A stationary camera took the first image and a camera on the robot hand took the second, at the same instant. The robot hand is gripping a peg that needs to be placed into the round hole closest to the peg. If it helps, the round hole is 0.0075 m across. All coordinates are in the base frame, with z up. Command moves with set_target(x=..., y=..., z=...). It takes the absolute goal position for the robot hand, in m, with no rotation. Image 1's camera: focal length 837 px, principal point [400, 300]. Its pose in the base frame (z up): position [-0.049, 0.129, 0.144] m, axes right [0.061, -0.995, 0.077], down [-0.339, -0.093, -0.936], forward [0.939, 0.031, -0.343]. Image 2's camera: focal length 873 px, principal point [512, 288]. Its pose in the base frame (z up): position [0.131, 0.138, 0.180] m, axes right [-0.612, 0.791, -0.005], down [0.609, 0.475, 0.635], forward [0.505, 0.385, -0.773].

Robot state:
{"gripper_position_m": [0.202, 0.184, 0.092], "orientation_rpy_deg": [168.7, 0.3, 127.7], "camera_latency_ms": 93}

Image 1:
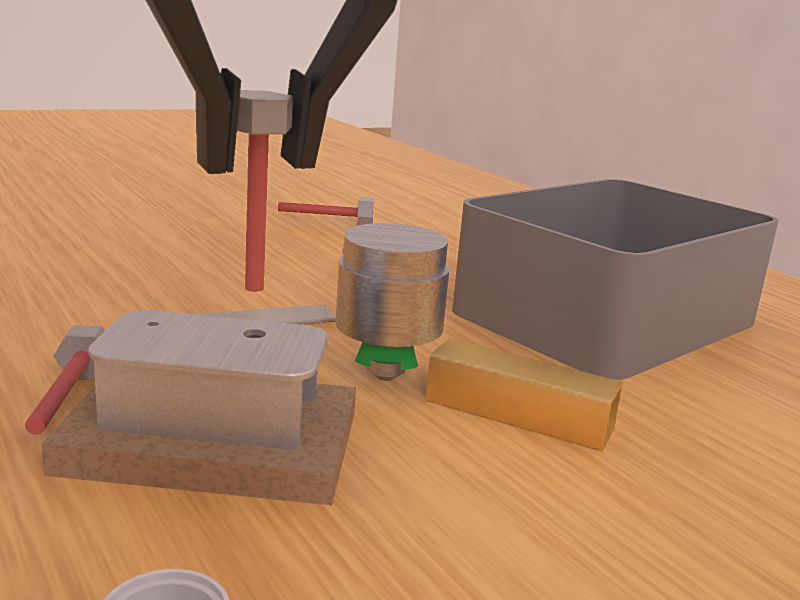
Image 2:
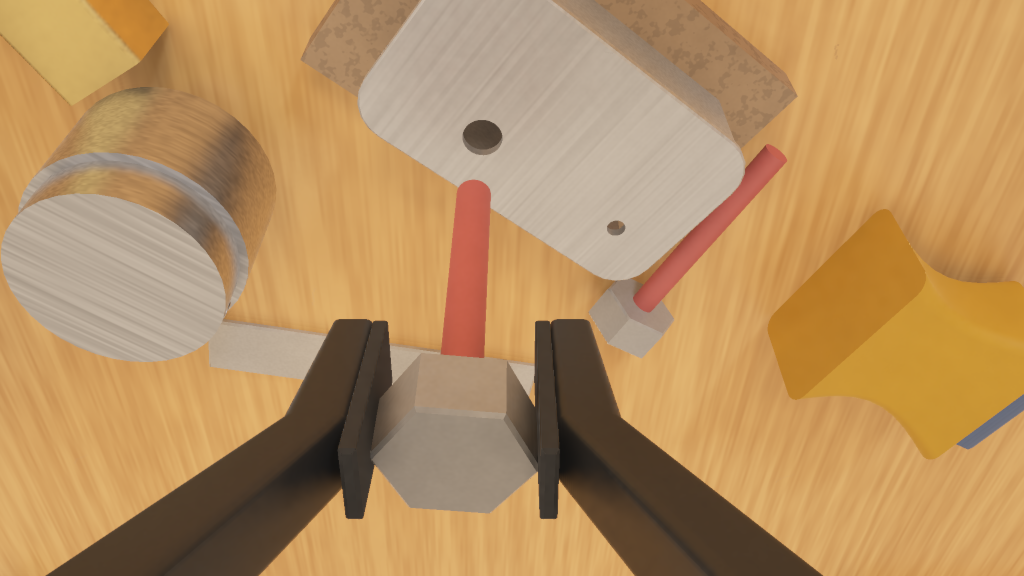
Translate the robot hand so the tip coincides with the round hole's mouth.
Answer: set_target(x=0.199, y=0.183, z=0.078)
